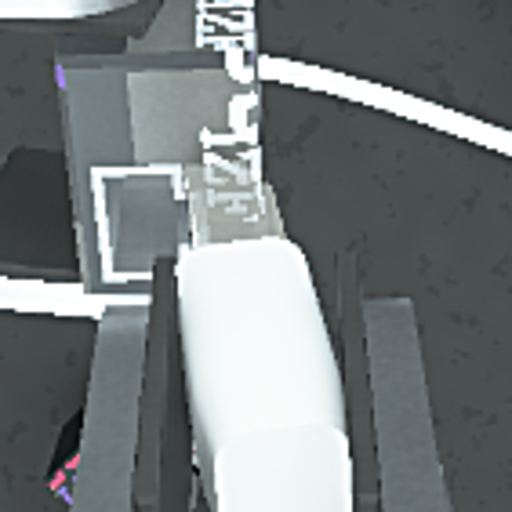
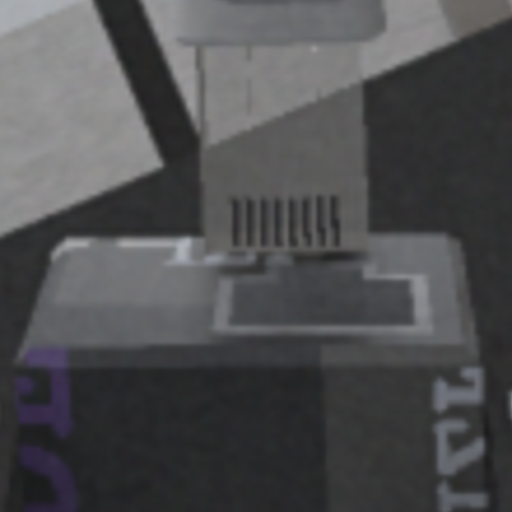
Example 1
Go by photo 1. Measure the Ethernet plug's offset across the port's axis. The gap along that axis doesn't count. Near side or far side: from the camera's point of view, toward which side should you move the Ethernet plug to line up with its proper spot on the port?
Far side
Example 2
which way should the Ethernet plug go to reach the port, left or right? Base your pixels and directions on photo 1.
left
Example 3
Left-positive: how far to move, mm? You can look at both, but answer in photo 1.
7.9 mm
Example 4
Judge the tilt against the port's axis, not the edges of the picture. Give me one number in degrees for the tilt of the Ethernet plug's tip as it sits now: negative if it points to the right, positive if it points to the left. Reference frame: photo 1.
+9.0°
